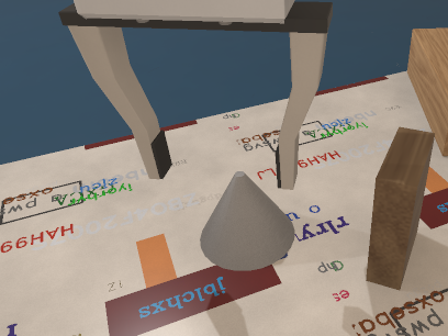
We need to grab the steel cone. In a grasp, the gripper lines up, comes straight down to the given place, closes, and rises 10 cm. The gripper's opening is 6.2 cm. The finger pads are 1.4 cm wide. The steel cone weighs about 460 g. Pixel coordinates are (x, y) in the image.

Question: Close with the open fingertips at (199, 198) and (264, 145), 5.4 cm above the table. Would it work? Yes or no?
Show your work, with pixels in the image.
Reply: Way in: clear.
Between the pads: nothing. They close 0.3 cm short of it.
Answer: No
